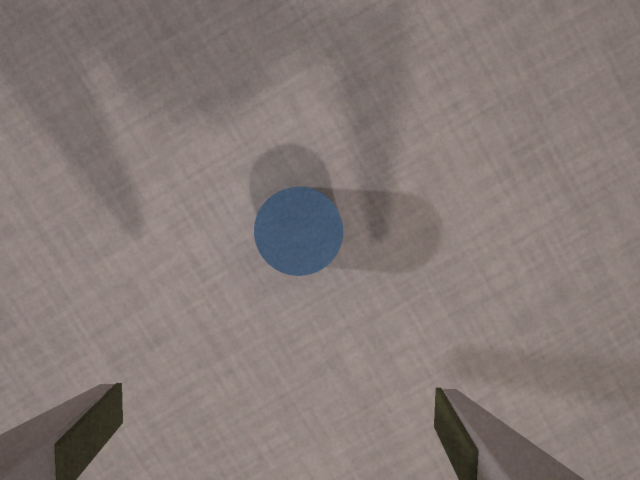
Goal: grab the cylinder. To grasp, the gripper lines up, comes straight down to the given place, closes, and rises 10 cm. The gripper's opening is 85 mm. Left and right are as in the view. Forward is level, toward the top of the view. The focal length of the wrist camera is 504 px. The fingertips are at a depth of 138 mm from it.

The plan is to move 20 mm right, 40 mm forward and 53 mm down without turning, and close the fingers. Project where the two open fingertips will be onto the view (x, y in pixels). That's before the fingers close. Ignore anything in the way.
(228, 235) and (458, 239)

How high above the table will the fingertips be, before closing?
12 mm

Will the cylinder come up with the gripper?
Yes

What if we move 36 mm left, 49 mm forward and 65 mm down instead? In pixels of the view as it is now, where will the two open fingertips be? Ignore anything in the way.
(89, 210) and (307, 214)

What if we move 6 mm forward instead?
(122, 380) and (435, 384)

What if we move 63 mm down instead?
(184, 334) and (398, 337)

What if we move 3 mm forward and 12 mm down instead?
(140, 374) and (426, 378)

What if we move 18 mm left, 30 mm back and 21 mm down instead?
(97, 463) and (361, 467)
